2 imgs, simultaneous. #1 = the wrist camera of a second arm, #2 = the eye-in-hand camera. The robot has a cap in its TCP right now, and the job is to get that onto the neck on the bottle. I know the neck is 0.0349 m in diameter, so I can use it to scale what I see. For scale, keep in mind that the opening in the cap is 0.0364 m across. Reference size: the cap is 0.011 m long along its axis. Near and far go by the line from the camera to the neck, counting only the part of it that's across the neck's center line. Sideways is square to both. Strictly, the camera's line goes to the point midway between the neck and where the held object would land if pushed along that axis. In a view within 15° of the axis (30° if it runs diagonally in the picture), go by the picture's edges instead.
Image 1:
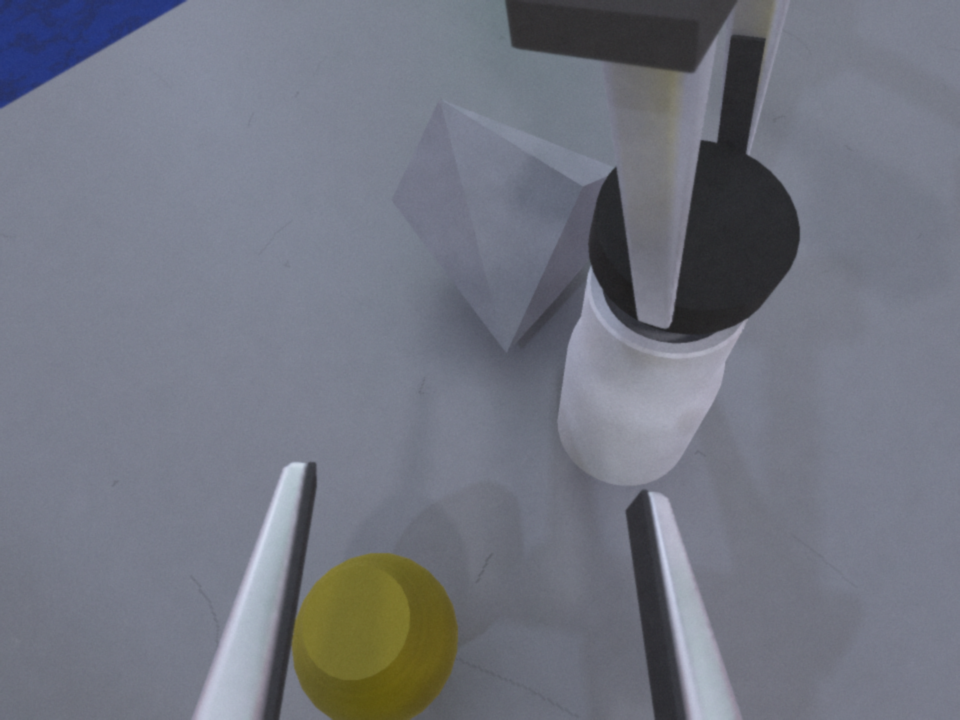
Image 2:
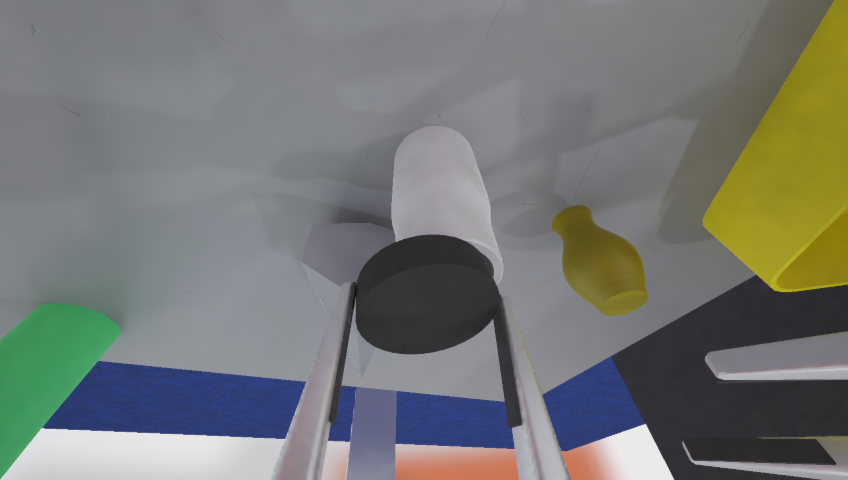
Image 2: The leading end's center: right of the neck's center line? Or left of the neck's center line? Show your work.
Leading end at (423,284), neck at (449,278)
Gap along the axis ≈ 2.7 mm
Pushed straight on, it lands at (423,277)
Its miss has a component of 25.7 px left
Scale that way ≈ 3.15 px/mm
Offset = 25.7 / 3.15 = 8.2 mm
So: Left

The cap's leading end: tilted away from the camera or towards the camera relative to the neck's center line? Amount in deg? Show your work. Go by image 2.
If it were straight, the cap would be seen about 52° from end-on
It's seen about 50° from end-on
Its back end leans 52 - 50 = 2° towards the camera, so its leading end points away from the camera
So: 2° away

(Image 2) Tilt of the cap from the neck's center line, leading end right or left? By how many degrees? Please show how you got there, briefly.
Leading end at (423,284)
10 mm back along its center line: (429,311)
If it were straight, that would be at (425,312)
The difference has a component of 4.3 px right
At about 3.52 px/mm, that's 4.3 / 3.52 = 1.2 mm
Its back end leans asin(1.2 / 10) = 7° that way, so its leading end points left
So: 7° left

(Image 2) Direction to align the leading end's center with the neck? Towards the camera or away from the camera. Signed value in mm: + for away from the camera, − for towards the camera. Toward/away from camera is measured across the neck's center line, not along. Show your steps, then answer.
Image 2: leading end at (423,284), neck at (449,278)
Image 1: leading end at (682,250), neck at (669,286)
Let g be the gap along the axis, d the offset away from image 2's camera, and s the offset to the right in image 2
s ≈ -8.2 mm
In image 2 it looks 1.1 mm out along the axis: 0.78 g + 0.62 d + 0.03 s = 1.1
In image 1 it looks 0.1 mm across the axis (right is positive): -0.99 d + 0.14 s = 0.1
Solving: g = 2.7 mm, d = -1.3 mm
So: 1.3
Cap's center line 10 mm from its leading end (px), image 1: (694,223)
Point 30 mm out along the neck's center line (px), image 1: (703,185)
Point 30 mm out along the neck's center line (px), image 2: (461,374)
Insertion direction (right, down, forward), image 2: [-0.05, -0.69, 0.73]
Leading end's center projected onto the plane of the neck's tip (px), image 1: (679,257)
